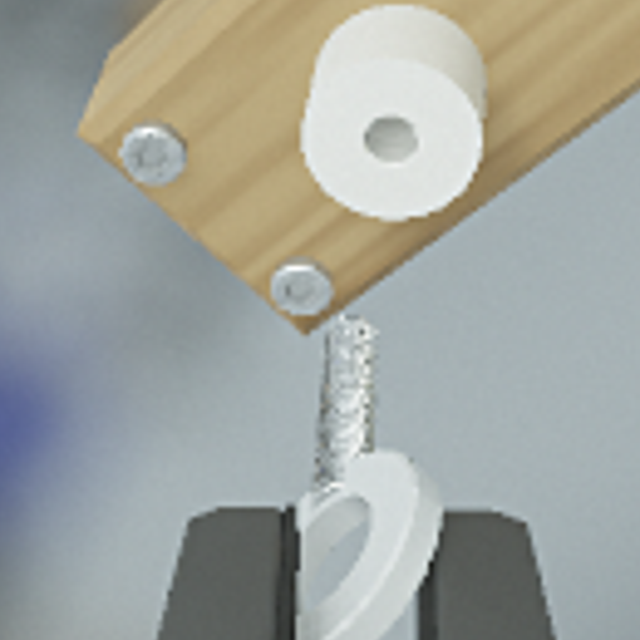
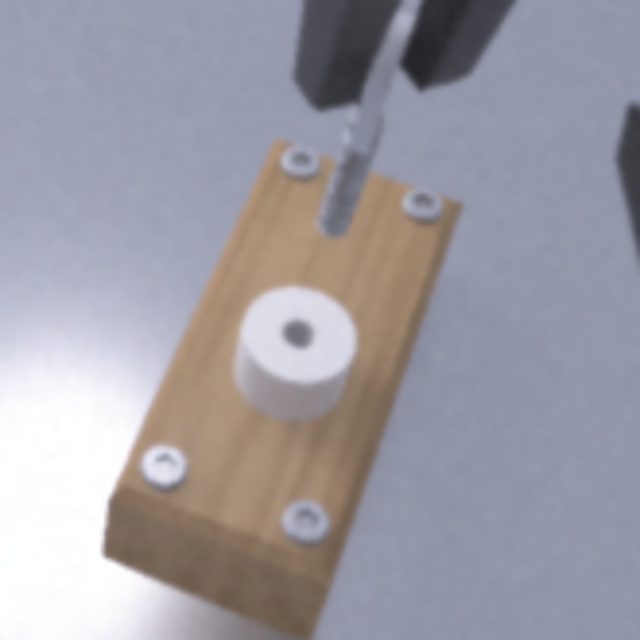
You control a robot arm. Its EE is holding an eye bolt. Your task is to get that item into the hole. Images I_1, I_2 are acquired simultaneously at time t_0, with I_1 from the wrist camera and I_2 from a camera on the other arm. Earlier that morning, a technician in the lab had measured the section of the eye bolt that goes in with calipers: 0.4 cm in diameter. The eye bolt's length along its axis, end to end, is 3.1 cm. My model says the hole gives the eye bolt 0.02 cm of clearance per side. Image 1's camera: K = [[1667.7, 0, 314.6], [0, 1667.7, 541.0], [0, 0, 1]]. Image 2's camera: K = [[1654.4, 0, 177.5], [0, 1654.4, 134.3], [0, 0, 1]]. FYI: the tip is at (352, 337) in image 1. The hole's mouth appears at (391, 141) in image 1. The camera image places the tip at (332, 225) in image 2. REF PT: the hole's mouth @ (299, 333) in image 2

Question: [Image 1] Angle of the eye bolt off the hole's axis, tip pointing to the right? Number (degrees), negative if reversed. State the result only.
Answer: -3.5

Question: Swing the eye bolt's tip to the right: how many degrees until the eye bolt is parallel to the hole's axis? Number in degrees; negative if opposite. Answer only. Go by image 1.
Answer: +3.5

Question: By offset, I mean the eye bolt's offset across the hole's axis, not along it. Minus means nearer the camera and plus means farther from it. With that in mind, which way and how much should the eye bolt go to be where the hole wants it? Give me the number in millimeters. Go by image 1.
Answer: -1.8 mm

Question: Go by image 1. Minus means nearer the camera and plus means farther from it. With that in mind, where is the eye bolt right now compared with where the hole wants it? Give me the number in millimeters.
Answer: +1.8 mm
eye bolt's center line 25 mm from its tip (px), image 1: (336, 580)
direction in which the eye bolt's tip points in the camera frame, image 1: [0.05, -0.69, 0.73]
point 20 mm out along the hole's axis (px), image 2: (324, 237)
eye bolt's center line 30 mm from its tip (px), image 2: (394, 40)
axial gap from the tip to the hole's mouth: 24.5 mm
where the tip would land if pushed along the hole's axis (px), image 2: (300, 345)
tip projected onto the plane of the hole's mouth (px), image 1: (381, 159)
